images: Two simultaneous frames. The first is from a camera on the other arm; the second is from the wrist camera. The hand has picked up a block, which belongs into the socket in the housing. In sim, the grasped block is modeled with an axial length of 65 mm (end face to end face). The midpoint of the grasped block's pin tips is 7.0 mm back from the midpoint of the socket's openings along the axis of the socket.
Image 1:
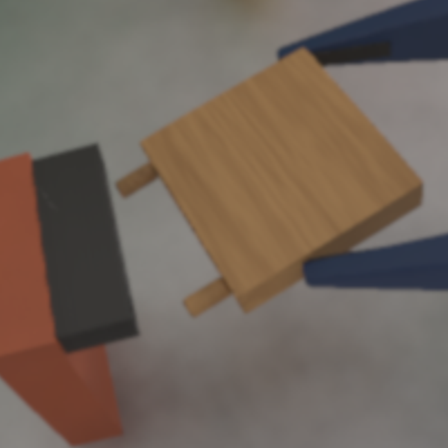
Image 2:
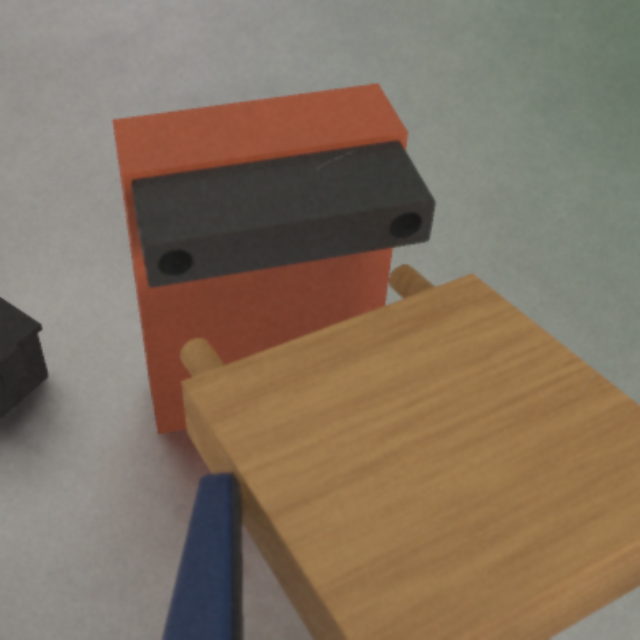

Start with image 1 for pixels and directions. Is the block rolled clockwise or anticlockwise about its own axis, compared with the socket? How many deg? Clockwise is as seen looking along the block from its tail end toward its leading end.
clockwise, 1.4°
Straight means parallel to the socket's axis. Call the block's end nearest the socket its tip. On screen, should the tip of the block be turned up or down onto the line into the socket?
up
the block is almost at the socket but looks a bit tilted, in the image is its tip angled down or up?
its tip is angled down.
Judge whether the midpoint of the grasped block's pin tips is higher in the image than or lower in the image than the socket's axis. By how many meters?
lower, 0.0052 m
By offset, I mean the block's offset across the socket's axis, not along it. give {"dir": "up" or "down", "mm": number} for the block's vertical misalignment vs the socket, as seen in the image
{"dir": "down", "mm": 5.2}
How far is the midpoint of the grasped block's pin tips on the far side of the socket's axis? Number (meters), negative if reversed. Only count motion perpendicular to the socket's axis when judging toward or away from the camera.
0.0082
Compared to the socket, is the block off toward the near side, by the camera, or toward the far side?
Toward the far side, 8.2 mm.
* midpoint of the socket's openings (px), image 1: (117, 234)
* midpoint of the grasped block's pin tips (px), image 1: (150, 247)
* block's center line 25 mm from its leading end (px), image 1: (233, 196)
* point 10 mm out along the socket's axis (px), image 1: (156, 224)
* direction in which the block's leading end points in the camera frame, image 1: [-0.85, 0.52, -0.05]
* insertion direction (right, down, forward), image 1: [-0.97, 0.24, -0.08]
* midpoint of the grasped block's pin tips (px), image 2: (301, 310)
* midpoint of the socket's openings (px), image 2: (293, 243)
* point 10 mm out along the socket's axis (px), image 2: (308, 283)
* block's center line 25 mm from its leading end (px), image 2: (381, 398)
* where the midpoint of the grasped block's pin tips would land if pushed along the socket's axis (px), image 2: (291, 282)
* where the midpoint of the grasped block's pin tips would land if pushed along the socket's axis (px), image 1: (124, 253)
